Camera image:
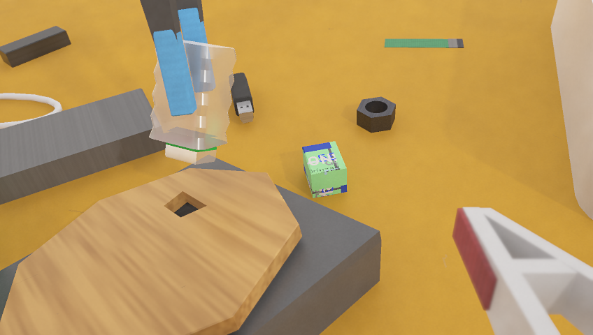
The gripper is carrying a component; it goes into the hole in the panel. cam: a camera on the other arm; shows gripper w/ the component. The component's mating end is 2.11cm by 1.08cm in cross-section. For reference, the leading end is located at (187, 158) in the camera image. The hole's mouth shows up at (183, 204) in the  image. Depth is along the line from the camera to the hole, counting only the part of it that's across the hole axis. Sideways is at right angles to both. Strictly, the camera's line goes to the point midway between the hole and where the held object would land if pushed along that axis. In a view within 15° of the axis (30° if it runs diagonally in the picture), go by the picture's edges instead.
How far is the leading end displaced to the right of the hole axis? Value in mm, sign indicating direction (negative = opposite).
+8.9
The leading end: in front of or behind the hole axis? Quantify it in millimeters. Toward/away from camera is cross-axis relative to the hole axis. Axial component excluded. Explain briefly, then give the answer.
Leading end at (187, 158), hole at (183, 204)
Gap along the axis ≈ 15.3 mm
Pushed straight in, it lands at (199, 188)
Its miss has a component of 9.7 px away from the viewer
Scale that way ≈ 1.08 px/mm
Offset = 9.7 / 1.08 = 9.0 mm
=> behind, 9.0 mm
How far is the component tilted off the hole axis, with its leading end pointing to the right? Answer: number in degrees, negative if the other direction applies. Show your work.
Leading end at (187, 158)
30 mm back along its center line: (193, 89)
If it were straight, that would be at (162, 94)
The difference has a component of 31.8 px to the right
At about 2.49 px/mm, that's 31.8 / 2.49 = 12.8 mm
Its tail end leans asin(12.8 / 30) = 25° that way, so its leading end points to the left
=> -25
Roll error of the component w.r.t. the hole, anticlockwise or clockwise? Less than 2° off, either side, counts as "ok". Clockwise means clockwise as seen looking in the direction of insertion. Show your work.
Across its leading end, its midline runs from (168, 153) to (206, 163)
Matched to the hole, that would run from (177, 152) to (198, 165)
So it's rolled about 28° anticlockwise
=> anticlockwise
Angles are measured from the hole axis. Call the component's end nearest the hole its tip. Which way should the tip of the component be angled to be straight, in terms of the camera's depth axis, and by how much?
Away from the camera, 6°
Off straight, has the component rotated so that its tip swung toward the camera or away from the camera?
Toward the camera
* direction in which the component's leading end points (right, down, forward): [-0.14, 0.96, 0.26]
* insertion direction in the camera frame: [0.23, 0.85, 0.48]
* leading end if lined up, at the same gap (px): (170, 174)
